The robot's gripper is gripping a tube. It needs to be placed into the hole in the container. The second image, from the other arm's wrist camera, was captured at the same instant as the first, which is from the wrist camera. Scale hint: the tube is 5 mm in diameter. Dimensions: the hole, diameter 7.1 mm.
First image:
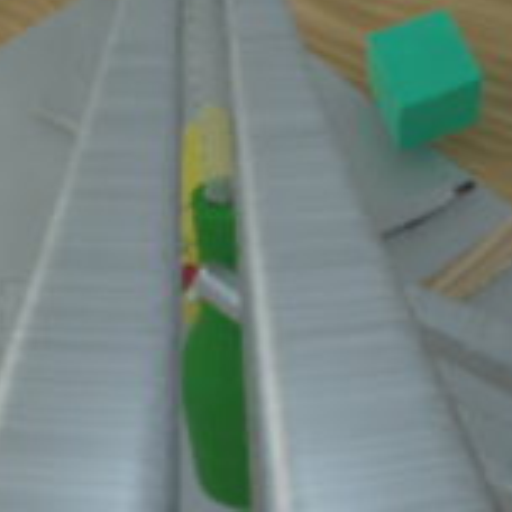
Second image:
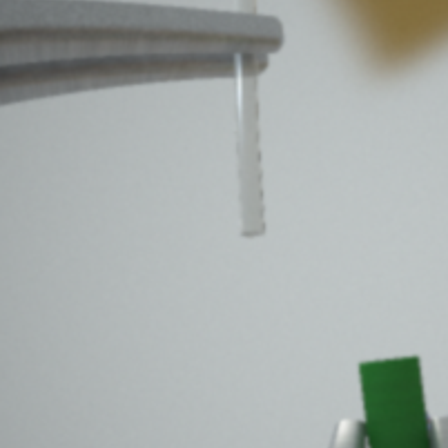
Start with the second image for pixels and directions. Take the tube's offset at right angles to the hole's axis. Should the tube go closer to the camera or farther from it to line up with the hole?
Farther
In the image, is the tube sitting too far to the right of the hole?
No
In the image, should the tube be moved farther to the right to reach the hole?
Yes
